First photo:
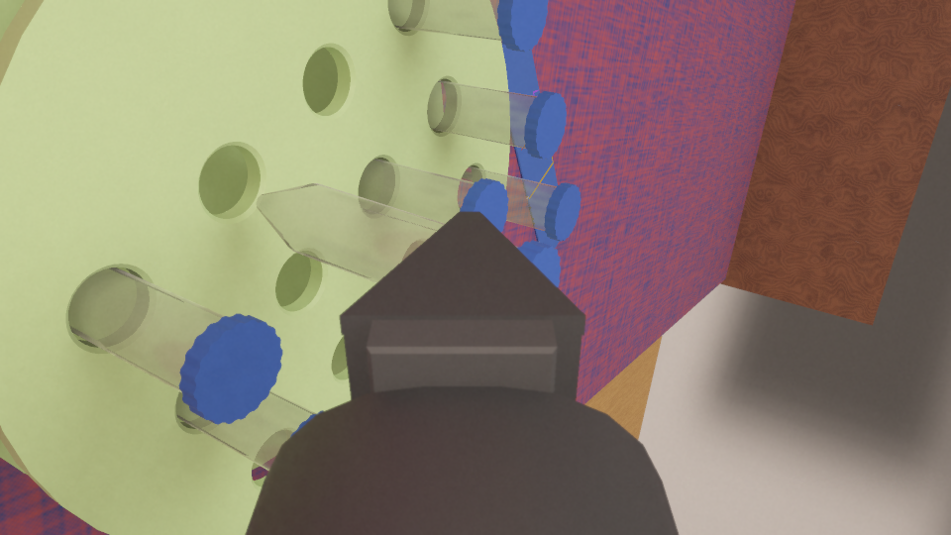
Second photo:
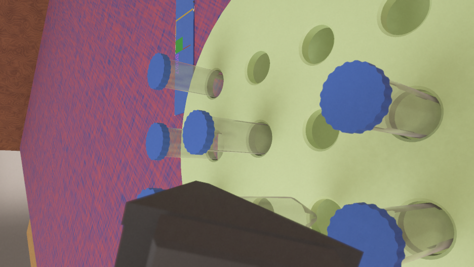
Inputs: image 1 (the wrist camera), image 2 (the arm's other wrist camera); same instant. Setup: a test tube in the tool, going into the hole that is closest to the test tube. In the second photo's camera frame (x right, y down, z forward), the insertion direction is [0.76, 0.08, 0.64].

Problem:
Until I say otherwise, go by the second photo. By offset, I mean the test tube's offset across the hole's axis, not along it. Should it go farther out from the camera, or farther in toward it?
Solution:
Farther out from the camera, 2 mm.

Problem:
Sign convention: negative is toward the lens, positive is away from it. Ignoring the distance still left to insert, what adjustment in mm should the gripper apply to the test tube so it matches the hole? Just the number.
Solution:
2

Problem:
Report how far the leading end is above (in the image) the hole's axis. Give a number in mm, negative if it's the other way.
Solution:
2

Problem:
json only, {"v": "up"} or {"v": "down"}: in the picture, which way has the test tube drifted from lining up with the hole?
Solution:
{"v": "up"}

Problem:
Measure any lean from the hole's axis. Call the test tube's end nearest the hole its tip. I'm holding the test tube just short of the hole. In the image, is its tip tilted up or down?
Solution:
Down

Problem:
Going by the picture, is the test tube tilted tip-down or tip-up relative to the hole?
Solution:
tip-down
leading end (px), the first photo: [263, 202]
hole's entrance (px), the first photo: [234, 183]
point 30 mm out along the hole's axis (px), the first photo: [305, 205]
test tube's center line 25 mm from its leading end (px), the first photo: [326, 224]
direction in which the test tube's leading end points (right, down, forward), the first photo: [-0.85, -0.29, 0.45]
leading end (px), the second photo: [312, 217]
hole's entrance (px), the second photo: [325, 220]
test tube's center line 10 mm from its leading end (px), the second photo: [300, 218]
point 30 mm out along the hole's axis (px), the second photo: [287, 225]
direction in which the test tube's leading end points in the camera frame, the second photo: [0.76, 0.12, 0.64]
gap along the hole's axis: 13 mm
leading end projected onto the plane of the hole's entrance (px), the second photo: [327, 215]
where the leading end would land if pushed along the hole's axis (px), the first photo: [234, 193]

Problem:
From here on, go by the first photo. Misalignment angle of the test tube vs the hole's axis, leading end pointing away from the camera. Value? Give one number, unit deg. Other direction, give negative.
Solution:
-2

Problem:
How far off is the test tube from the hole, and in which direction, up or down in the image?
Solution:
3 mm down

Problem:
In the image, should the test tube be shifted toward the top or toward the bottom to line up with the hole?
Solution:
Toward the top
